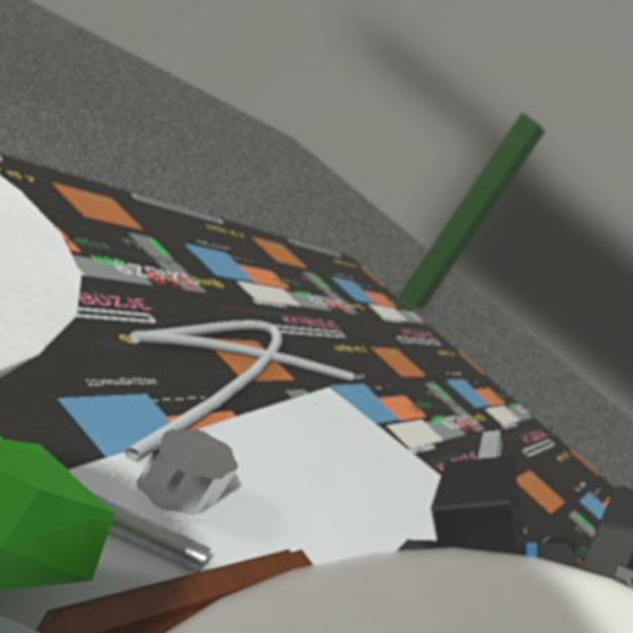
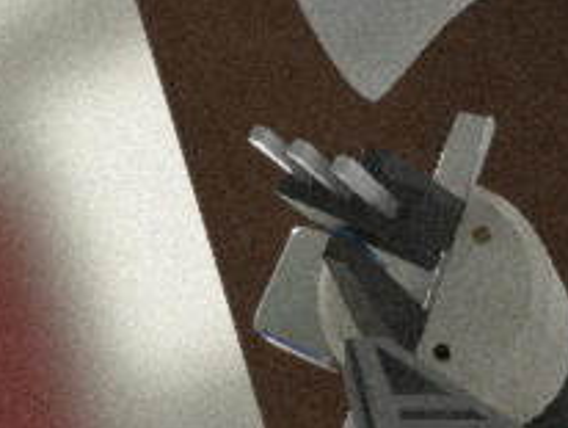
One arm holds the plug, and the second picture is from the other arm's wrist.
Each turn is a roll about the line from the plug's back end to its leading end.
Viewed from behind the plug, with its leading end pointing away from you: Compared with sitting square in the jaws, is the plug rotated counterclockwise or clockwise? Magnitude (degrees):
counterclockwise, 9°
